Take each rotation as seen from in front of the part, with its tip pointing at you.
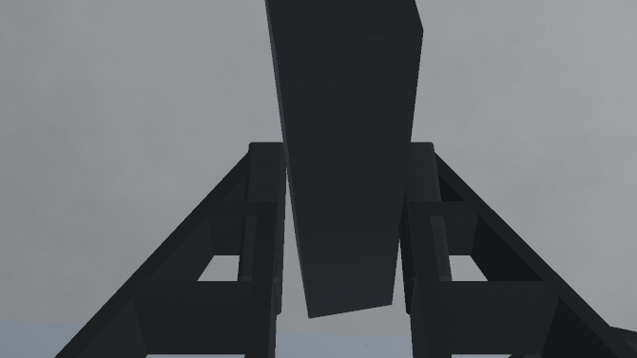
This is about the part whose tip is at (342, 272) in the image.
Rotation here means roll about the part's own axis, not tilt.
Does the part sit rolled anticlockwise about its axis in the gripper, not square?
no
